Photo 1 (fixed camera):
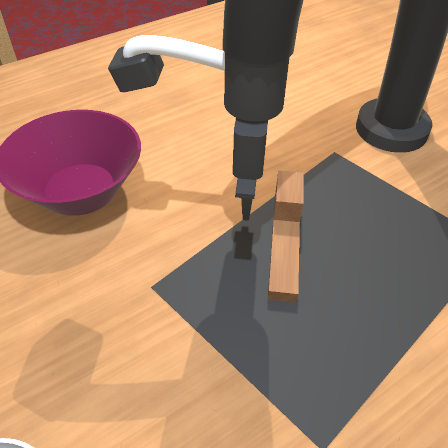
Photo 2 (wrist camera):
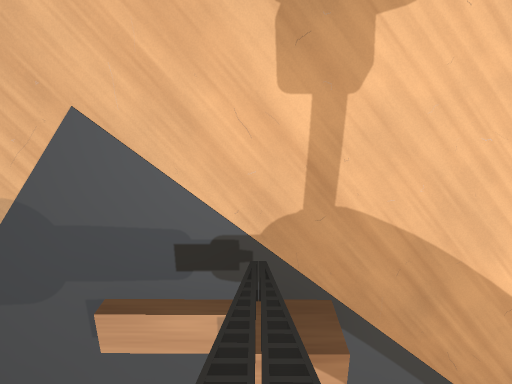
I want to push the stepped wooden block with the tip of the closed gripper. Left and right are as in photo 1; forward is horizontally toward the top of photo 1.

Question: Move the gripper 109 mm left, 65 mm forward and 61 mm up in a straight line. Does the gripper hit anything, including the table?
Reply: No
